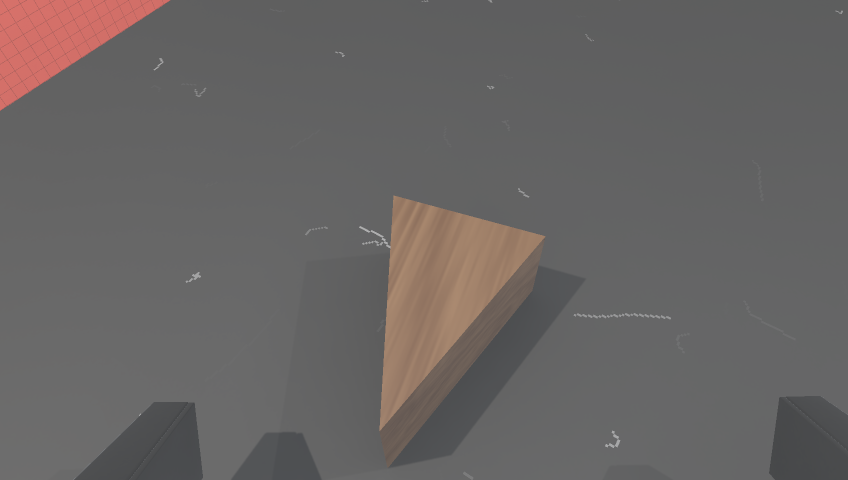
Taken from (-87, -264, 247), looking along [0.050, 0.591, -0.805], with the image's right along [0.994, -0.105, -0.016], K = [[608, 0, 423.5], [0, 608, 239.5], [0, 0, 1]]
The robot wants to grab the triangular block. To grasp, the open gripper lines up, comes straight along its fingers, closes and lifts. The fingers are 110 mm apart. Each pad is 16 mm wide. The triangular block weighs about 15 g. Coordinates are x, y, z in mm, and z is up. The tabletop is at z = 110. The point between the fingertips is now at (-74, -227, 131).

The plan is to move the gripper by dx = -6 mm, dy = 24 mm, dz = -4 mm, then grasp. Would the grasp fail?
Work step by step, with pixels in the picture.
Open fingertips: (190, 340) and (688, 335)
Their height above the table: 16 mm
Way in: clear.
The fingers overlap it by 22 mm from their tips.
Width at the pads: 21 mm
Once gripped, the pads press on it about 20° from head-on.
Weight: about 15 g
Center of mass: (442, 303)
The pads can hold that.
Answer: No.
